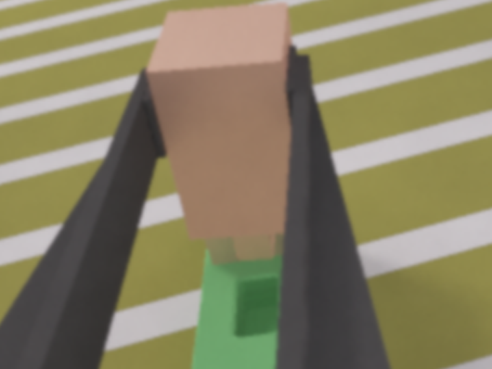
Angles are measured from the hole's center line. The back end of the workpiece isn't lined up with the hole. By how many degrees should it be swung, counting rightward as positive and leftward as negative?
-3°

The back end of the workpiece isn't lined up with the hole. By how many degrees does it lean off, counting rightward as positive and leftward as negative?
+3°

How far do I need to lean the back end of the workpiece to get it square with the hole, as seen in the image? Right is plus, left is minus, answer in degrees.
-3°

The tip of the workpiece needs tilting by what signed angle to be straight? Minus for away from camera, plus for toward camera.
+4°

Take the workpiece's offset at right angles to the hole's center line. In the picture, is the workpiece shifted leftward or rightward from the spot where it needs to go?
It's shifted rightward.

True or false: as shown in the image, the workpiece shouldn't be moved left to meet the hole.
False

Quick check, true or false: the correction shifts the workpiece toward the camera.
False

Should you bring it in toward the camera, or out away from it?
Out away from it
